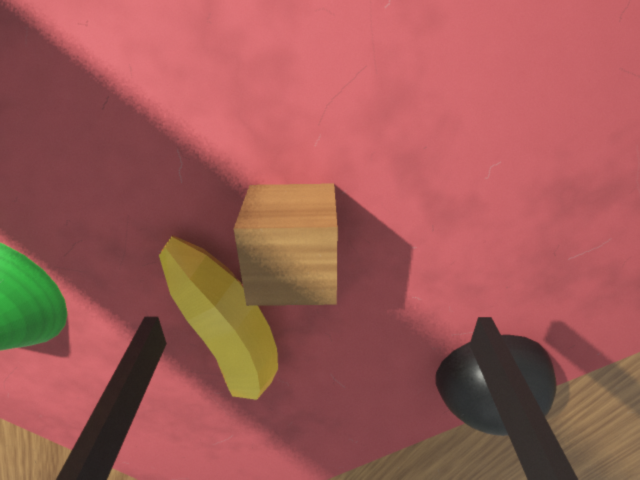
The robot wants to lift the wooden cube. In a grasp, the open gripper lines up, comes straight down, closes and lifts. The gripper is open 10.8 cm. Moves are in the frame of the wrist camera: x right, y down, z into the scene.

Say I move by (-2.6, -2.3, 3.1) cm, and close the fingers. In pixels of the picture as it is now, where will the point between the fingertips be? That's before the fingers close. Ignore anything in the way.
(258, 257)

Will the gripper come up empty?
No

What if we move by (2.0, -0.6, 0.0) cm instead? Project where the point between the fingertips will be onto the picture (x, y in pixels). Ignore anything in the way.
(375, 310)

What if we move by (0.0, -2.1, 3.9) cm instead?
(318, 260)

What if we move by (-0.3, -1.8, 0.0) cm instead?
(310, 277)
